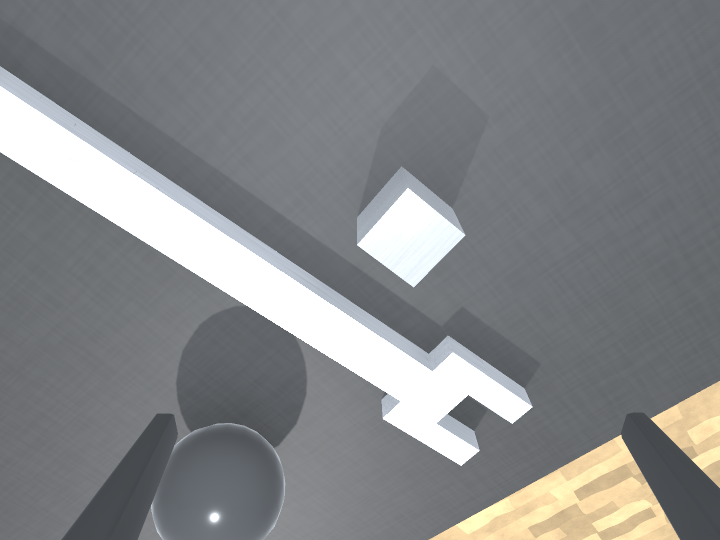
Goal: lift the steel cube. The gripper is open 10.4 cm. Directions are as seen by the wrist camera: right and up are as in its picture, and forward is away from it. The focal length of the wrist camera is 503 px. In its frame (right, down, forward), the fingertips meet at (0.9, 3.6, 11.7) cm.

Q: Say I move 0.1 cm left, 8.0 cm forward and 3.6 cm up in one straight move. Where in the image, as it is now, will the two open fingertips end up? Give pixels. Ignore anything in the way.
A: (249, 270) and (515, 270)

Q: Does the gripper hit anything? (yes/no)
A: no
